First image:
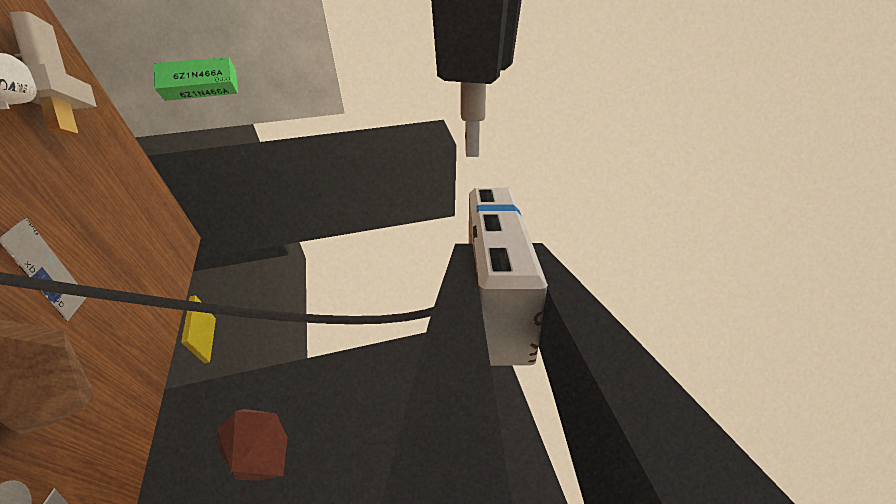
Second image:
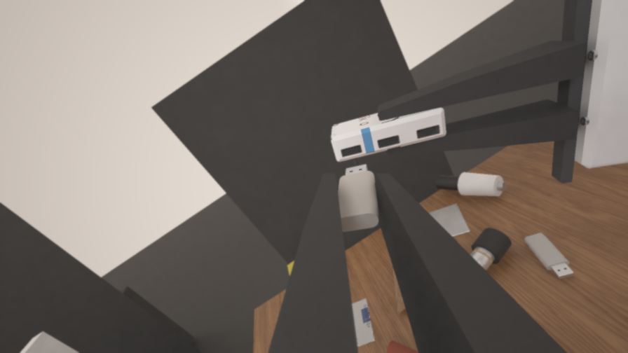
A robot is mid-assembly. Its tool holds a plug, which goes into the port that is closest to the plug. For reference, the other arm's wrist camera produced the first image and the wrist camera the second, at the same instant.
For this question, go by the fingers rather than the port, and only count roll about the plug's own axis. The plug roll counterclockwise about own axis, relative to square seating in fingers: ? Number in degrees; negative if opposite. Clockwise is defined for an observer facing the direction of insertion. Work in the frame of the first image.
16
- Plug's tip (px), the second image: (356, 169)
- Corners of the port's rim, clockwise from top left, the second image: (340, 149), (360, 144), (361, 152), (342, 156)
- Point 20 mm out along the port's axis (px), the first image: (488, 142)
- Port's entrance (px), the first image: (486, 195)

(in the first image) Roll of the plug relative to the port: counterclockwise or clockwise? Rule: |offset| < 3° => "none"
none

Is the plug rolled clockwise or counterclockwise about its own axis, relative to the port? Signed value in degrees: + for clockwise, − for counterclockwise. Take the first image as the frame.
0
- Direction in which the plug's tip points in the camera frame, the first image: [0.01, 0.88, 0.47]
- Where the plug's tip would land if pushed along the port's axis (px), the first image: (470, 197)
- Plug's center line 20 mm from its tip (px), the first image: (472, 91)
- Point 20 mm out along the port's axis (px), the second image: (352, 163)
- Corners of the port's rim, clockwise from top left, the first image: (478, 189), (491, 189), (494, 202), (480, 202)

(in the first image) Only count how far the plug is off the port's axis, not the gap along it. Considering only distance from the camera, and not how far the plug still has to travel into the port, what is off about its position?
It is too close to the camera

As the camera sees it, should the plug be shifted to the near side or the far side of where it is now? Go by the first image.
the far side
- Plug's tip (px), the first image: (471, 153)
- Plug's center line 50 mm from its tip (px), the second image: (356, 219)
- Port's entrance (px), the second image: (351, 151)
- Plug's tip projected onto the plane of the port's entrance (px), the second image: (355, 159)
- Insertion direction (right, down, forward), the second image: [0.09, -0.45, 0.89]
